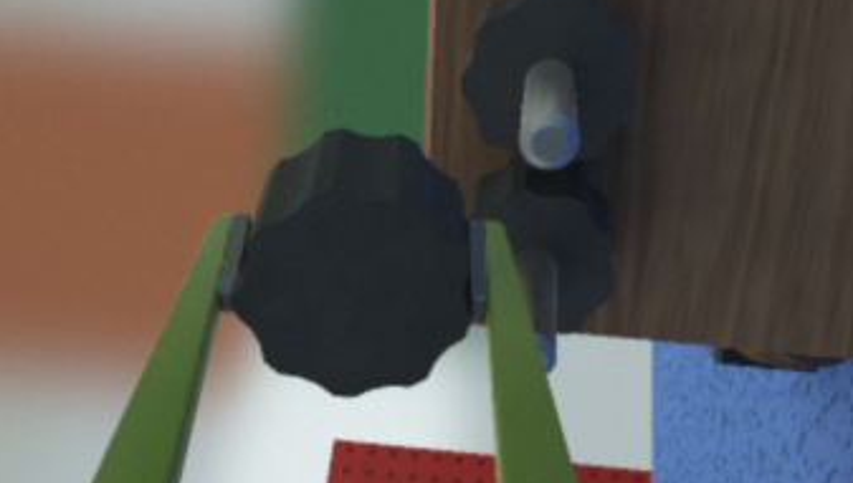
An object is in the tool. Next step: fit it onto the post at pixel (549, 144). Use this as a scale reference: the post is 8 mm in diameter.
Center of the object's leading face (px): x=361, y=224
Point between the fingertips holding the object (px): x=359, y=227
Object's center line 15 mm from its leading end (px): x=356, y=278
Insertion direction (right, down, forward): [0.13, -0.38, 0.92]
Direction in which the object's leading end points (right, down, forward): [0.01, -0.46, 0.89]
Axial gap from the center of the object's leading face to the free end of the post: 2.2 mm
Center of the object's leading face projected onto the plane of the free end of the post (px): x=364, y=218
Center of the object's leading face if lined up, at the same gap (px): x=549, y=149

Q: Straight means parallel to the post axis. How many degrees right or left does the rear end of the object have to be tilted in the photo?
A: 8° left.

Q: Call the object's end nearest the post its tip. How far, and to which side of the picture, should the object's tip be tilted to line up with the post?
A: 8° to the right

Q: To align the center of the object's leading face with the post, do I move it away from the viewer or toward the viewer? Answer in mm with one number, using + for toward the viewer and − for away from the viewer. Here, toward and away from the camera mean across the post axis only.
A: 17.5

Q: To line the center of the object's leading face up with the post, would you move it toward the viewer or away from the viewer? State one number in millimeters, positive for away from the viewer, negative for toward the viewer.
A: -17.5

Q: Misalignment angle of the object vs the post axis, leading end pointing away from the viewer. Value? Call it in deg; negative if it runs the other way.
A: -3

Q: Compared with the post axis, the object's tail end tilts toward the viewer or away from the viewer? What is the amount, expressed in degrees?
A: Away, 3°
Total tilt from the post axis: 8°
